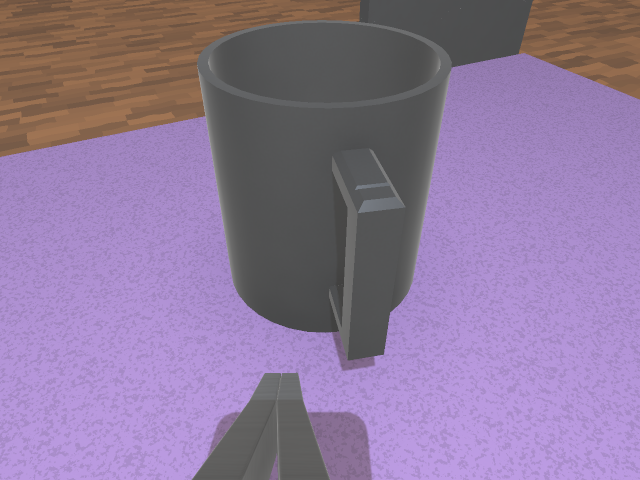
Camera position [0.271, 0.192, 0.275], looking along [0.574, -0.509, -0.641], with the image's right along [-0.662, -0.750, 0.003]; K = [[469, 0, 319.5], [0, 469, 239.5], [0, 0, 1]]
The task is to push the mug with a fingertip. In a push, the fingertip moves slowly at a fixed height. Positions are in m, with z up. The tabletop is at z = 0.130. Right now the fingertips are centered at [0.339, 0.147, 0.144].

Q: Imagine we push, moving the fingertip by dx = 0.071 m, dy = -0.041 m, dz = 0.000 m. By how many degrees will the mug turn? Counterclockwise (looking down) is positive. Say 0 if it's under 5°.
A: -31

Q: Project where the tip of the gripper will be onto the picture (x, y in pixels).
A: [256, 233]

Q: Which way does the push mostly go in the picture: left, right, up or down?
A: up

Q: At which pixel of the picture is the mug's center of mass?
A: [326, 197]
